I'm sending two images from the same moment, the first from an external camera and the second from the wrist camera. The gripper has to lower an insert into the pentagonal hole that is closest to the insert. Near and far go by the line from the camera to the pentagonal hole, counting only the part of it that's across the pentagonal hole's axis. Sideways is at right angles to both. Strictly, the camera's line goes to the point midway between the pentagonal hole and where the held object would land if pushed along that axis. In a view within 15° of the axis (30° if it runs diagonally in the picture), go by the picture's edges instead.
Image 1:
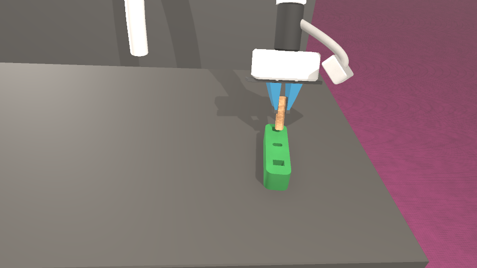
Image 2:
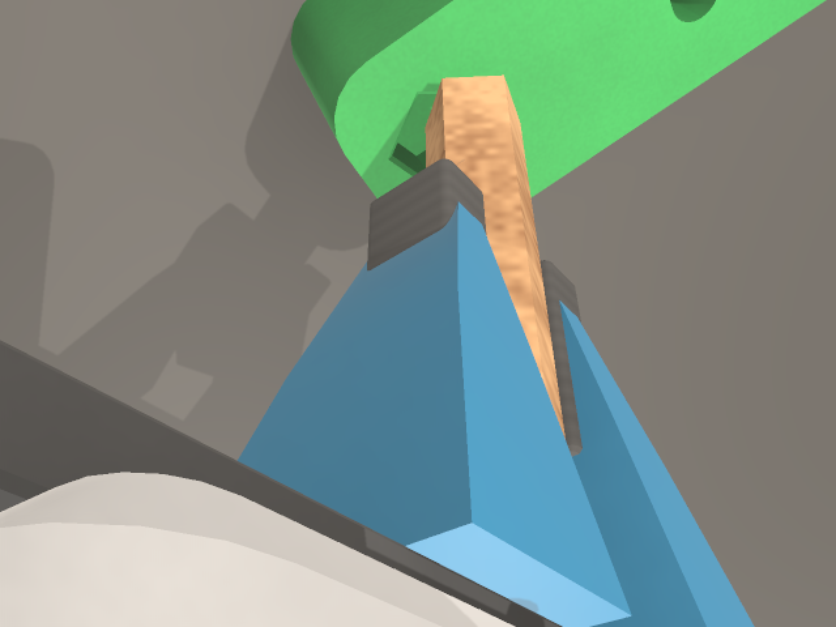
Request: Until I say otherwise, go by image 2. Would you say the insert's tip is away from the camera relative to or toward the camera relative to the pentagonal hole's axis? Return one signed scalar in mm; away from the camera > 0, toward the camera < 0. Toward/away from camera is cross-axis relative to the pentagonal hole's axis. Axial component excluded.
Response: -3.1
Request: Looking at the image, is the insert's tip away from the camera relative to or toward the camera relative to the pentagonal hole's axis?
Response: toward
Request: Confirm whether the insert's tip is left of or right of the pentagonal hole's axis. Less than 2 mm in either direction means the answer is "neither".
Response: right
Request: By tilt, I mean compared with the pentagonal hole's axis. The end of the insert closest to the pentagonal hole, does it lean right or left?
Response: It leans right.
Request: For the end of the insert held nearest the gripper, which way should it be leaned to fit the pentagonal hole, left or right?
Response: right
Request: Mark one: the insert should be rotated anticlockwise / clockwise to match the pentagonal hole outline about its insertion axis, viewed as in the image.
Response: clockwise
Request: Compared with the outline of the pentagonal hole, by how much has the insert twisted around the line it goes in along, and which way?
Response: Anticlockwise, 11°.
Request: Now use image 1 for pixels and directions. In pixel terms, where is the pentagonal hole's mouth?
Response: (276, 128)
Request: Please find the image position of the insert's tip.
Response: (279, 129)
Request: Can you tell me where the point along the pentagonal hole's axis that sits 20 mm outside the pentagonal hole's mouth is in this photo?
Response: (278, 120)
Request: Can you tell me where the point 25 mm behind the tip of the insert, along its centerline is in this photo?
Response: (280, 115)
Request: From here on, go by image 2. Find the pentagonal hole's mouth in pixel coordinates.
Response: (446, 139)
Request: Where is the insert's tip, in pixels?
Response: (472, 112)
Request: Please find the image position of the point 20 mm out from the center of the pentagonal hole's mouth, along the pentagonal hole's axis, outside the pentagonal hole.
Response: (491, 198)
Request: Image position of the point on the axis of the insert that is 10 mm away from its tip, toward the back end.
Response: (476, 152)
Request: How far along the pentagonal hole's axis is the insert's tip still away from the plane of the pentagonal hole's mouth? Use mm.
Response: 3.9 mm
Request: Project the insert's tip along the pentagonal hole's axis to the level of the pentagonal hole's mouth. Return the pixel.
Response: (464, 102)
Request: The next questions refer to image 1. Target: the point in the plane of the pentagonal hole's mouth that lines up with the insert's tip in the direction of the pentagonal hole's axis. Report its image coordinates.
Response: (278, 130)
